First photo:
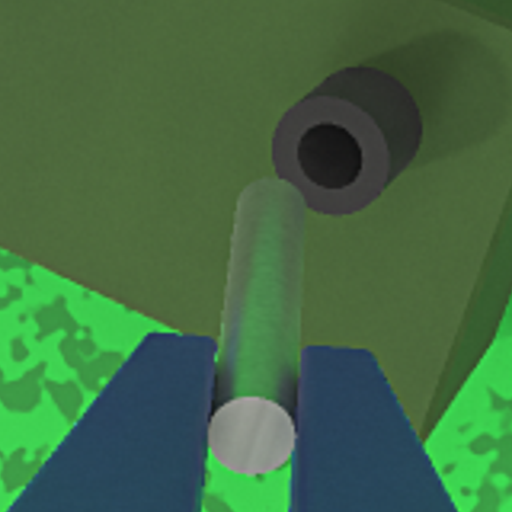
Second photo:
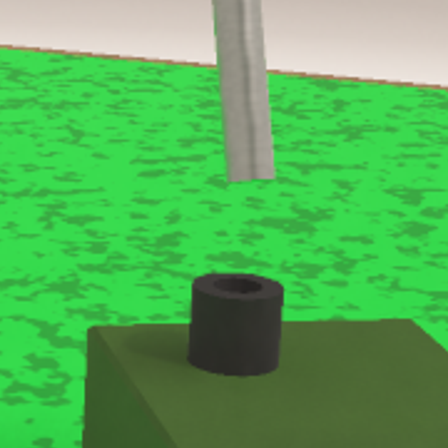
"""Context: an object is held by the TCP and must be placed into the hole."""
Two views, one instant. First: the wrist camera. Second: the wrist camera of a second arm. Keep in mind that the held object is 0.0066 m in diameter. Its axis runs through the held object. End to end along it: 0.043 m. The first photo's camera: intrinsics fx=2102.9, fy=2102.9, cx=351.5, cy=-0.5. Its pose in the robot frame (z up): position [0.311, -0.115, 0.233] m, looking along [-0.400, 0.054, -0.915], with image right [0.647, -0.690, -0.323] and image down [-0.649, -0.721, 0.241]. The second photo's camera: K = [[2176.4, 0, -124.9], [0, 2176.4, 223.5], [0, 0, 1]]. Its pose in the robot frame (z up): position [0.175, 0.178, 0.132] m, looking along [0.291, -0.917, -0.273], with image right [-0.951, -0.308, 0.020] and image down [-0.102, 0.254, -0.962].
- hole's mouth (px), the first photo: (329, 156)
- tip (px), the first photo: (271, 209)
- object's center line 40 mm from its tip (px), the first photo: (253, 417)
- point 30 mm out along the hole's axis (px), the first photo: (216, 261)
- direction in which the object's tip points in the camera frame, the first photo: [0.00, -0.30, 0.95]
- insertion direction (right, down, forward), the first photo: [0.32, -0.24, 0.92]
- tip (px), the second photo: (250, 181)
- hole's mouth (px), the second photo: (238, 285)
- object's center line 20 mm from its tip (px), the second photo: (239, 36)
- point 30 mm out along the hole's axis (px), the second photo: (252, 73)
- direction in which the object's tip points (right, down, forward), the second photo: [0.07, 1.00, -0.05]
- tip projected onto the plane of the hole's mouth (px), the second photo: (243, 286)
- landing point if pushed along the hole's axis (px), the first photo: (324, 160)
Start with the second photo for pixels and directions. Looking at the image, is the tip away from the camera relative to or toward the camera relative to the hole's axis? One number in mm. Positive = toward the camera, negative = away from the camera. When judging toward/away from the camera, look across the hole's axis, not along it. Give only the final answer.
0.2
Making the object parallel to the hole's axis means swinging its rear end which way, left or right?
right
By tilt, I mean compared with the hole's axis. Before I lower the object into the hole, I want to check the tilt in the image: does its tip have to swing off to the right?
No
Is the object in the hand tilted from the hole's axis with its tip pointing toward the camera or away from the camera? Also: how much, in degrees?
toward, 17.3 deg
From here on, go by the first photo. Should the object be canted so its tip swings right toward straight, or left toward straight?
Right
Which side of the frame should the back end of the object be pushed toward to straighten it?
Left
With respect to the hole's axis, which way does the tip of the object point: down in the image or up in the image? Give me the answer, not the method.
up
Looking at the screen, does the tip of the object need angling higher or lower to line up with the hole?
Lower
